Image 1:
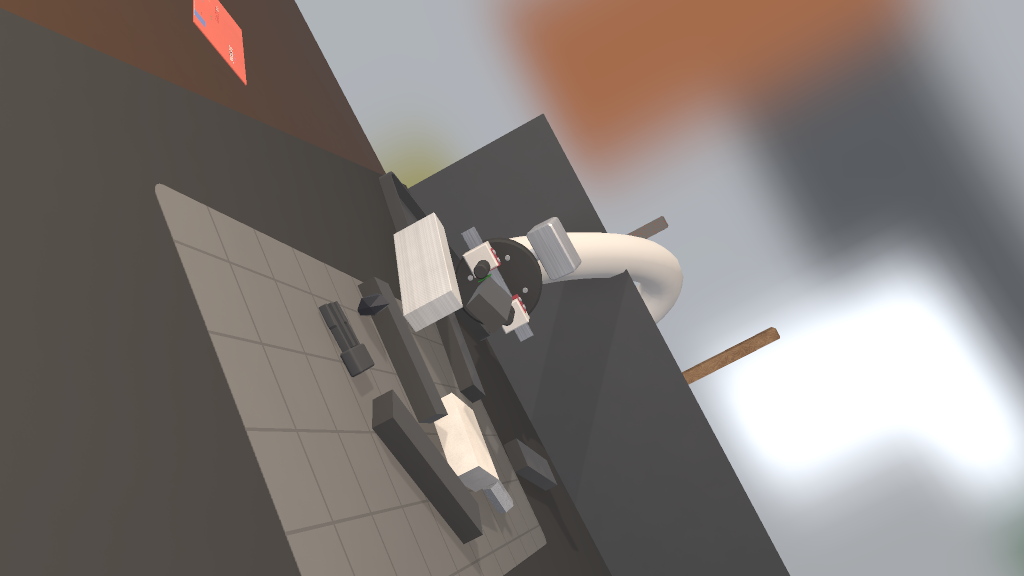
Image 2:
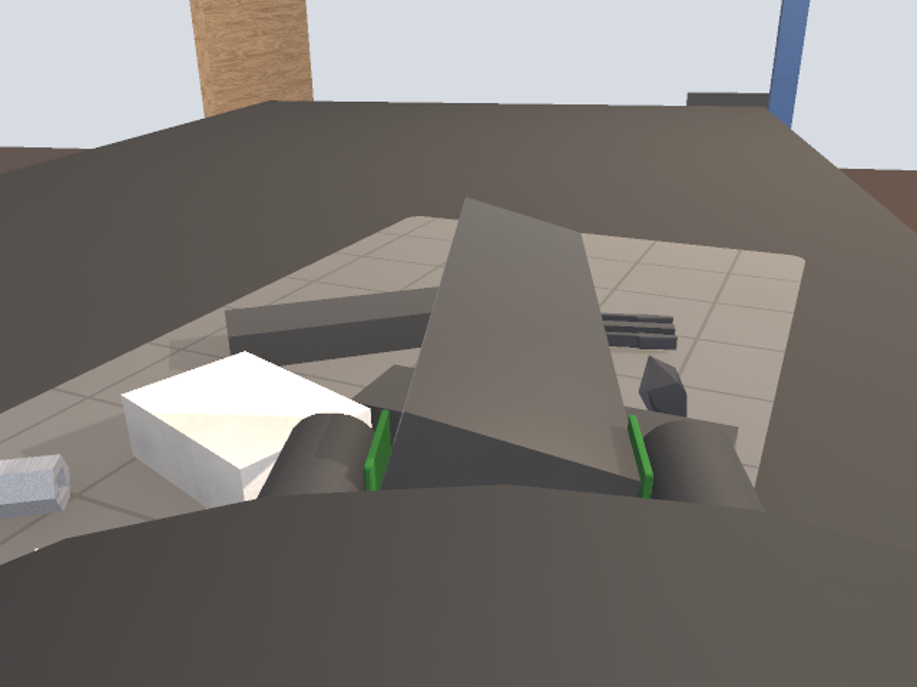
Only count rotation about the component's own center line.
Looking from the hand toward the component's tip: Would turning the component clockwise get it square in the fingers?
No
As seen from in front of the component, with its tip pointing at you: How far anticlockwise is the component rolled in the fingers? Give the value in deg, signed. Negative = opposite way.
+17.1
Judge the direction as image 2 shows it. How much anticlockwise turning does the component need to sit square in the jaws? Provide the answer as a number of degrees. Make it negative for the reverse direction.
+17.1
